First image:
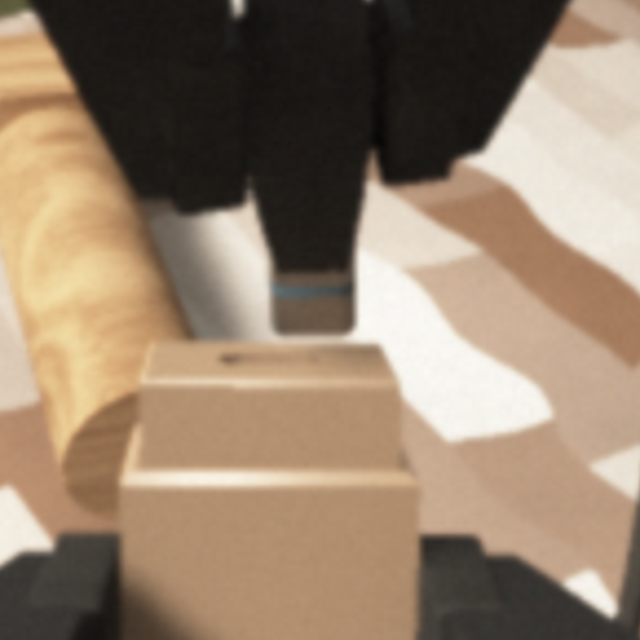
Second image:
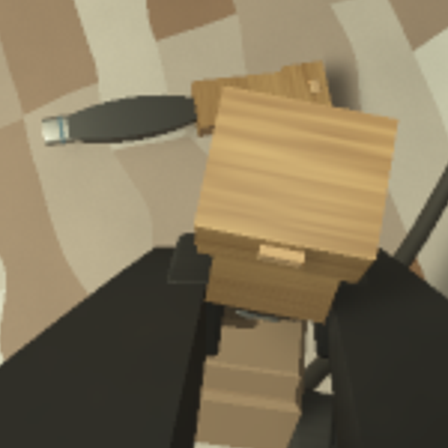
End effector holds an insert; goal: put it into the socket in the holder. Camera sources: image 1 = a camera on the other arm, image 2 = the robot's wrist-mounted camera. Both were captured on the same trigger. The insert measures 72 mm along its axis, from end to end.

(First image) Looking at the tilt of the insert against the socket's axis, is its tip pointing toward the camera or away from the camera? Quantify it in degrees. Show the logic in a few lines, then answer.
If it were straight, the insert would be seen about 80° from end-on
It's seen about 57° from end-on
Its back end leans 80 - 57 = 23° toward the camera, so its tip points away from the camera
Answer: 23° away
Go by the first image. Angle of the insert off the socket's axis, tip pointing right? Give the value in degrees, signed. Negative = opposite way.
2
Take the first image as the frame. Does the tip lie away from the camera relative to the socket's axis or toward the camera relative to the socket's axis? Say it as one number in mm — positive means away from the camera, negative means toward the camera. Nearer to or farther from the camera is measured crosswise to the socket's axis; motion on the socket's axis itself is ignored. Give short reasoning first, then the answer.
The first image: tip at [314, 325], socket at [268, 359]
The second image: tip at [261, 306], socket at [231, 311]
Let g be the gap along the axis, d the offset away from the first image's camera, and s the offset to the right in the first image
s ≈ 3.7 mm
In the first image it looks 2.8 mm out along the axis: 0.98 g + 0.19 d = 2.8
In the second image it looks 1.6 mm out along the axis: 0.51 g + 0.86 d + 0.05 s = 1.6
Solving: g = 2.9 mm, d = -0.1 mm
Answer: -0.1
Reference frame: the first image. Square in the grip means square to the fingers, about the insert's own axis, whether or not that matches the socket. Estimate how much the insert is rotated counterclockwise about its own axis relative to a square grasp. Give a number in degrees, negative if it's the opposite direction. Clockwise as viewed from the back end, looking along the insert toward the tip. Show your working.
Across its tip, its midline runs from [270, 326] to [357, 325]
Square in the fingers, that would run from [270, 330] to [356, 320]
So it's rolled about 10° clockwise
Answer: -10
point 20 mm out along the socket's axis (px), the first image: [270, 116]
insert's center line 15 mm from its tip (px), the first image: [309, 163]
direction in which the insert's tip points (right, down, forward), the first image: [0.04, 0.85, 0.53]
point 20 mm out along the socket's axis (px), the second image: [250, 230]
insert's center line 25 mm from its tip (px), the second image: [269, 276]
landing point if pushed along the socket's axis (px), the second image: [258, 316]
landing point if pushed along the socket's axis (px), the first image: [313, 359]
